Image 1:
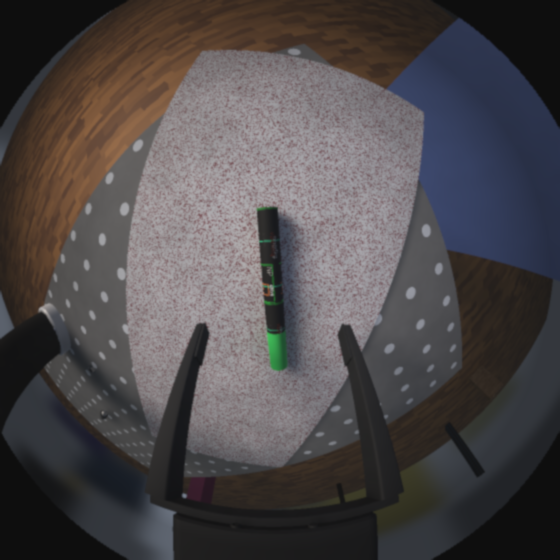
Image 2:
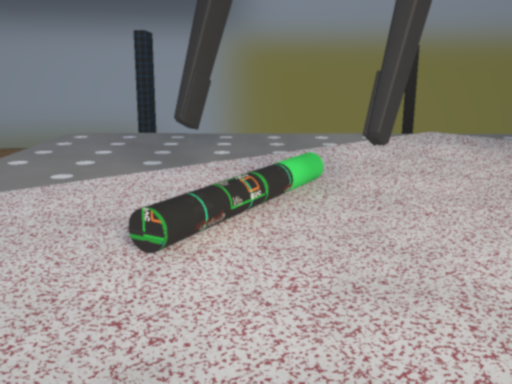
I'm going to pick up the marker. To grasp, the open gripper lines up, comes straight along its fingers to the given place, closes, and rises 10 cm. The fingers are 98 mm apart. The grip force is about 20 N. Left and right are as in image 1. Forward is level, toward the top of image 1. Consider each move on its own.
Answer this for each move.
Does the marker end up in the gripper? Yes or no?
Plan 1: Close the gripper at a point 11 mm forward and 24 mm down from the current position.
Yes
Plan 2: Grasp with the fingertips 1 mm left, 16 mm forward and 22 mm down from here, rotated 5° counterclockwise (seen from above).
Yes
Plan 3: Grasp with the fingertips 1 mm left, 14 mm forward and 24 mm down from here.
Yes
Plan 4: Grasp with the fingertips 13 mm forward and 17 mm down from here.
No
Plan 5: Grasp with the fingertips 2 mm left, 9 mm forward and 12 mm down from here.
No
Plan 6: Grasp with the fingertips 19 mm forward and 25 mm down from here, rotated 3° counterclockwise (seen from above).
Yes
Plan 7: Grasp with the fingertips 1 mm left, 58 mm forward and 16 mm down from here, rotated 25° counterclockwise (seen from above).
No
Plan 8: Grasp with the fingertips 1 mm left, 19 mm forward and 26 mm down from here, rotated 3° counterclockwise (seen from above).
Yes
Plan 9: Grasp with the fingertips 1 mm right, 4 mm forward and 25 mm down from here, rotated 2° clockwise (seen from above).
Yes
